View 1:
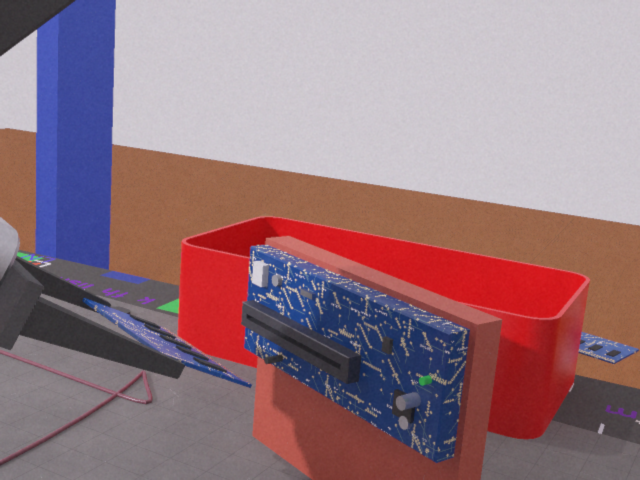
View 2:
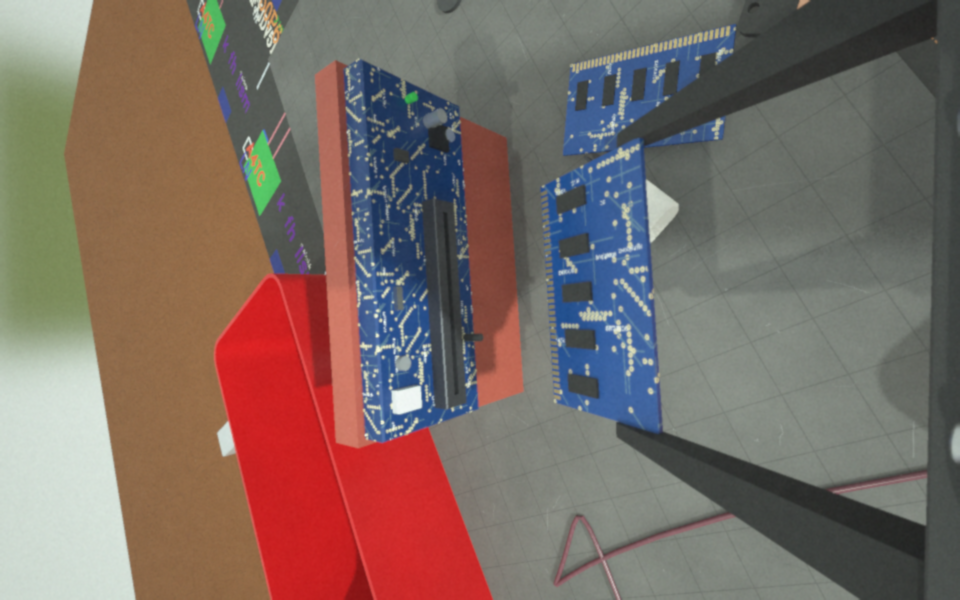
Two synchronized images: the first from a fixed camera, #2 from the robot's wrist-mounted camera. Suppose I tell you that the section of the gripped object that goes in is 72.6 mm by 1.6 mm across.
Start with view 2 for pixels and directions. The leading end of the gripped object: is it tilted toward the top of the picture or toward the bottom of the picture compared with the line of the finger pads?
Down
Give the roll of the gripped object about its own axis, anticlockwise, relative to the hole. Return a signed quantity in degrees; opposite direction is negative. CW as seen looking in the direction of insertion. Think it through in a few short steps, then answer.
Across its leading end, its midline runs from (542, 191) to (555, 397)
Matched to the hole, that would run from (542, 191) to (555, 397)
So it's rolled about 0°
Final answer: 0
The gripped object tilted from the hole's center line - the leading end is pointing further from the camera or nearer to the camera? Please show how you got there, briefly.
If it were straight, the gripped object would be seen about 60° from end-on
It's seen about 34° from end-on
Its back end leans 60 - 34 = 26° nearer to the camera, so its leading end points further from the camera
Final answer: Further
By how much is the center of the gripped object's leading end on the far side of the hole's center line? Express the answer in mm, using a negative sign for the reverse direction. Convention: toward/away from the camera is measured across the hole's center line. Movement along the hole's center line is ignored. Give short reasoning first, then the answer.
View 2: leading end at (549, 294), hole at (451, 302)
View 1: leading end at (205, 356), hole at (290, 340)
Let g be the gap along the axis, d the offset away from view 2's camera, and s the offset downward in view 2
s ≈ -0.3 mm
In view 2 it looks 33.1 mm out along the axis: 0.73 g + 0.68 d = 33.1
In view 1 it looks 0.2 mm across the axis (down is positive): 0.92 d - 0.39 s = 0.2
Solving: g = 45.3 mm, d = 0.1 mm
Final answer: +0.1
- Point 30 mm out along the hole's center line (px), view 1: (234, 350)
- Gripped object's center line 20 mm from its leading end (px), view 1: (168, 343)
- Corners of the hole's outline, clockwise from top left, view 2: (443, 213), (447, 214), (458, 392), (454, 393)
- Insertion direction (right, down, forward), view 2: [-0.77, 0.06, 0.63]
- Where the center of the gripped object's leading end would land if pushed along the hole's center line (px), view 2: (451, 302)
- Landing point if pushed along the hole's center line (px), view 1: (290, 340)
